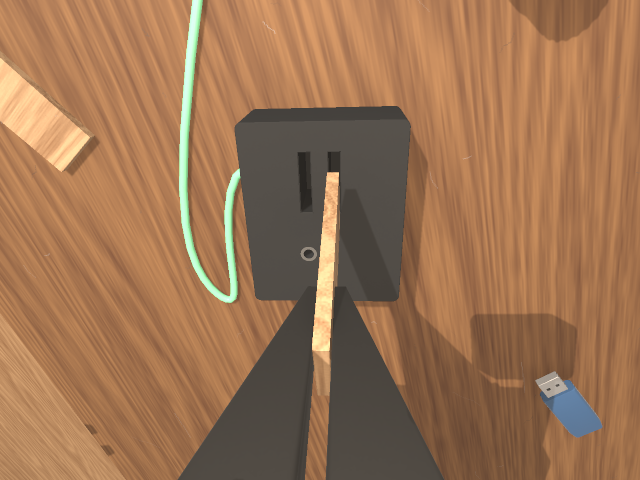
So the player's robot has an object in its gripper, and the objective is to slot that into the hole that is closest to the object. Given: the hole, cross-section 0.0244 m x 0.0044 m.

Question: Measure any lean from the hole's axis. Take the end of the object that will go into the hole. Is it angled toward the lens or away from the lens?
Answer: Toward the lens

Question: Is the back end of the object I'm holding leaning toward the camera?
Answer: No.

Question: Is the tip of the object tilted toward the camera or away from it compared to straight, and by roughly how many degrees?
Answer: Toward the camera, 18°

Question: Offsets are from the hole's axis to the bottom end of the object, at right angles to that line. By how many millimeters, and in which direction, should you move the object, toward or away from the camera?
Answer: 2.4 mm toward the camera

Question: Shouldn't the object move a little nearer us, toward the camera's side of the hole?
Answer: Yes

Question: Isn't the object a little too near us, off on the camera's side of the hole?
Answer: No
